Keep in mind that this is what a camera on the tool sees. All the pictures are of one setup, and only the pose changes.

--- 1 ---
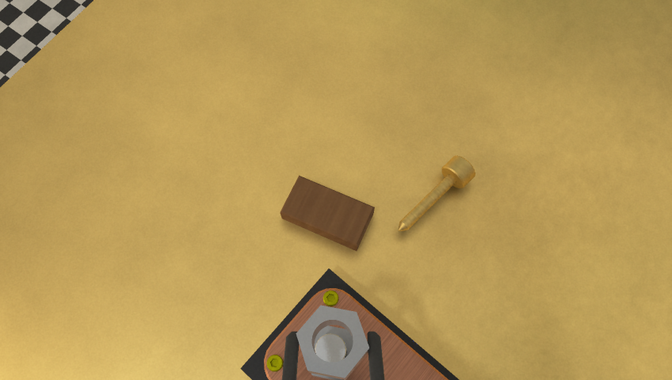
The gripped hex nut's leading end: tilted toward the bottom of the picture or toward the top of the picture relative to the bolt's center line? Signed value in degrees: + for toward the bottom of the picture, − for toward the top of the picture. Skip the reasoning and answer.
1

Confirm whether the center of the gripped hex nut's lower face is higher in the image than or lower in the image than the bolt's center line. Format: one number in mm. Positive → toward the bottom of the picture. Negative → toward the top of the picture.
1

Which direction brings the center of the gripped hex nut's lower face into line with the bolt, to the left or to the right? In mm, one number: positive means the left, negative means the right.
1
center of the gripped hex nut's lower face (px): (333, 344)

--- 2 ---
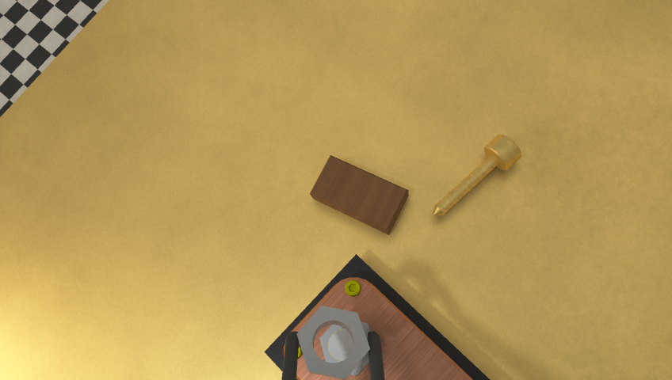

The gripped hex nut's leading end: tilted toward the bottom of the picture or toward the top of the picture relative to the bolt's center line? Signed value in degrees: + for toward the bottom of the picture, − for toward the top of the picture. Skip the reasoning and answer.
5

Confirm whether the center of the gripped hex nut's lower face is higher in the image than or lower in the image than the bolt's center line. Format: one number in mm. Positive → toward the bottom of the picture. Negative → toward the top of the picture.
0

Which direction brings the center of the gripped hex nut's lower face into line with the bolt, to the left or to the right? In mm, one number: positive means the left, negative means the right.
0
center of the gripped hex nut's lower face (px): (333, 344)

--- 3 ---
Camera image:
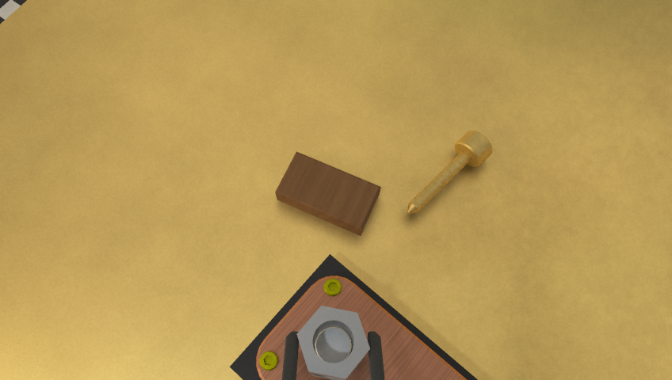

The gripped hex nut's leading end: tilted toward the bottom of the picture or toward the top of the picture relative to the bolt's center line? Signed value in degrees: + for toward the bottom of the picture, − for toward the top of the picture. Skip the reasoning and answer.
0

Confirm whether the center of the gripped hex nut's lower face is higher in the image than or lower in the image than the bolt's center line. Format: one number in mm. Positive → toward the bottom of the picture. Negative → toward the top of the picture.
0

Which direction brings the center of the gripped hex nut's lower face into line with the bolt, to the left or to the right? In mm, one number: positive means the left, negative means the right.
0
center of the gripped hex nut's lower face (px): (333, 344)

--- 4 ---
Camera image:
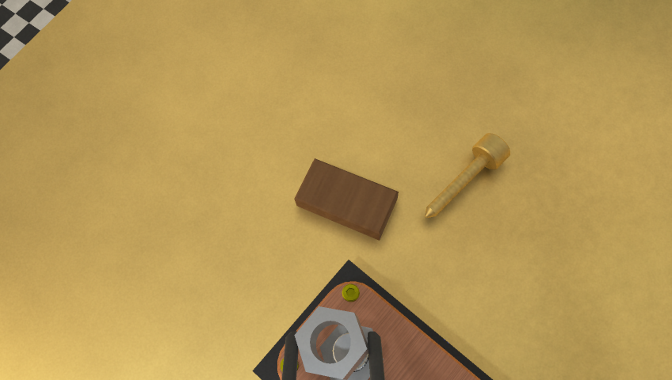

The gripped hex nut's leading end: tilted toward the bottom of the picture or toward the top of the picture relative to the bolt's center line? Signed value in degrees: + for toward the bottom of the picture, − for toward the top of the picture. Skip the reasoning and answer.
-1

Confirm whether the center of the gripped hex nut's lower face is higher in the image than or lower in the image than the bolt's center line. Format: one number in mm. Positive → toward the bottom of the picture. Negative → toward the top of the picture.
-1

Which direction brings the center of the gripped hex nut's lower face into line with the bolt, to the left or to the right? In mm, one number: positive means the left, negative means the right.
-4
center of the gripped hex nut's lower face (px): (335, 344)
